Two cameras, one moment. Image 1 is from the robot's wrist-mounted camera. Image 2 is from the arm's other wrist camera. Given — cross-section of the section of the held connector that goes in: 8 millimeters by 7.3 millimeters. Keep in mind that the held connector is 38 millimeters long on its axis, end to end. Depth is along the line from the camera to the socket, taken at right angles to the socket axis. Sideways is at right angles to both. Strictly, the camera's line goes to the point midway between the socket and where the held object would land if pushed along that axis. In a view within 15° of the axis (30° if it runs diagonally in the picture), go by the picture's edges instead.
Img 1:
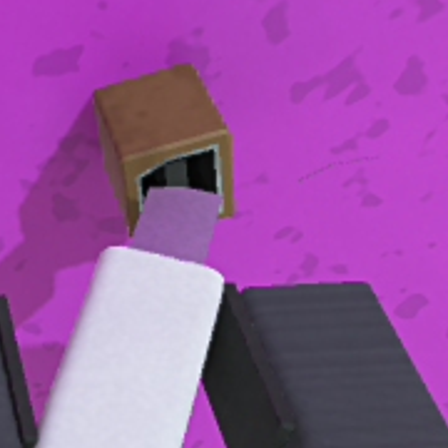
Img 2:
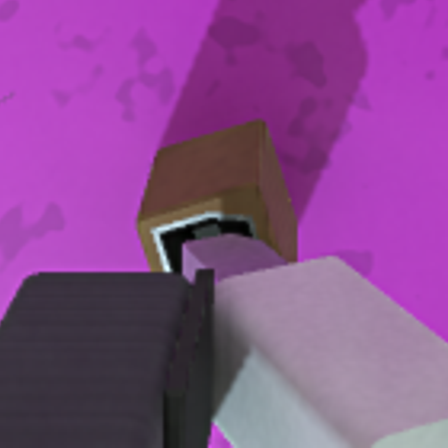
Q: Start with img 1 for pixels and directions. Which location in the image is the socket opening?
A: (179, 189)
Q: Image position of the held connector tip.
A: (178, 214)
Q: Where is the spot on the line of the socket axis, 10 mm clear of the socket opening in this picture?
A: (205, 246)
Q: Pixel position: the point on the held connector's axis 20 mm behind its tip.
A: (136, 348)
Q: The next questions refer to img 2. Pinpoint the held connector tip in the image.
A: (222, 281)
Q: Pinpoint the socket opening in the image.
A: (215, 264)
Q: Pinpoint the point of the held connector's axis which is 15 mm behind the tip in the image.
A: (292, 351)
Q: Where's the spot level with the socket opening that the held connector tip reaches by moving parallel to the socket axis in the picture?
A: (225, 259)
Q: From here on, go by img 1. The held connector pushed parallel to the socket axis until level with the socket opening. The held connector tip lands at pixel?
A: (169, 193)
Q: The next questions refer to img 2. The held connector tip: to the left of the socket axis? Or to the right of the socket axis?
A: right
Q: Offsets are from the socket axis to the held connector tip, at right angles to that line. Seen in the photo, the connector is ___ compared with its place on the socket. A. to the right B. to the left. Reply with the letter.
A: A
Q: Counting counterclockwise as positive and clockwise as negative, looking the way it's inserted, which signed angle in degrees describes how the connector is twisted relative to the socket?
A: -17°
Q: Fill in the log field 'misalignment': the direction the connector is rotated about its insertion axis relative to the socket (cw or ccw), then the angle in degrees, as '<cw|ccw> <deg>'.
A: cw 17
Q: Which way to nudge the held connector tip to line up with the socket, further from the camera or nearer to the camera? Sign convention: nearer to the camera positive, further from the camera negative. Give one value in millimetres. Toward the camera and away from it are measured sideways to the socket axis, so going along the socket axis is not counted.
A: -0.6
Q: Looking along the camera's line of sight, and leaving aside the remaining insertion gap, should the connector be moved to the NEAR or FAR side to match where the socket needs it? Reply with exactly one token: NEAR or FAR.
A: FAR
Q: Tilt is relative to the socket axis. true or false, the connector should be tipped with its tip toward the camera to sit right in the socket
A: true
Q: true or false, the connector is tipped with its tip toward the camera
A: false
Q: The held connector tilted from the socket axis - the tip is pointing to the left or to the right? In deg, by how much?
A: 23 deg left
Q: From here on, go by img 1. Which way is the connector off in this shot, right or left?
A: It's off to the left.
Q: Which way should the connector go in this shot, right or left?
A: It should go right.
